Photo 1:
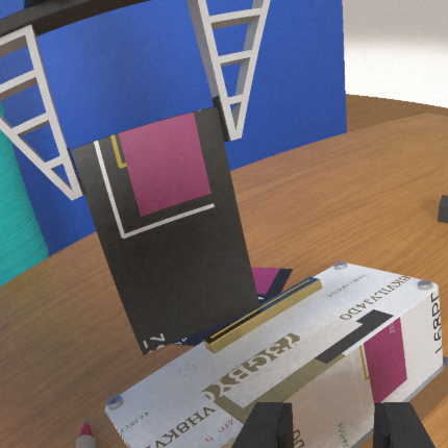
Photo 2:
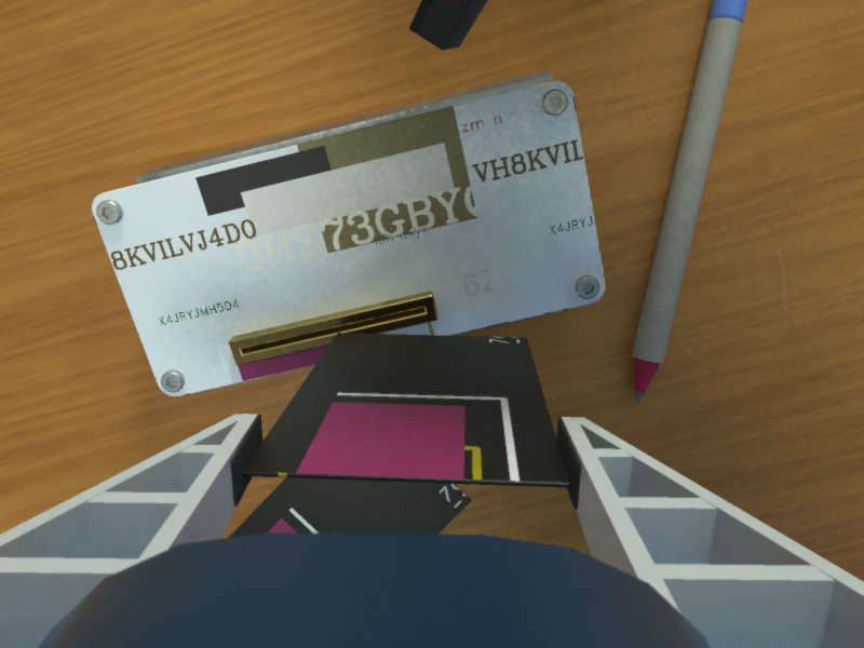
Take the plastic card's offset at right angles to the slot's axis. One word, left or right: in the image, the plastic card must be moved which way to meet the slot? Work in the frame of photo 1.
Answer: right
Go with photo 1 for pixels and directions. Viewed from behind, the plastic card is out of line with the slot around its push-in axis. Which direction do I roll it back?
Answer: Counterclockwise
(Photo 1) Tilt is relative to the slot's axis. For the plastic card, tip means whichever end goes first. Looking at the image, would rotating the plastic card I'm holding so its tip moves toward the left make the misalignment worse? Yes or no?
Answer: Yes
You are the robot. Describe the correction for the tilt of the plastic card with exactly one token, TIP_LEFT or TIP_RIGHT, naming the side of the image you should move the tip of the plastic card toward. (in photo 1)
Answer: TIP_RIGHT
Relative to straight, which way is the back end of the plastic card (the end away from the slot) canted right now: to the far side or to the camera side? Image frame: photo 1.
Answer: Camera side
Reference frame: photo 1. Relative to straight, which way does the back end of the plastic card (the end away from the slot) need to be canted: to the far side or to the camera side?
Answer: Far side
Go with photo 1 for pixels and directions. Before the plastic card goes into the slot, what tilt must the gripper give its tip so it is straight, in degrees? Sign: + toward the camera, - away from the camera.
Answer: +2°
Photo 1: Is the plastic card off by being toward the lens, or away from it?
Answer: Toward the lens, 4.5 mm.
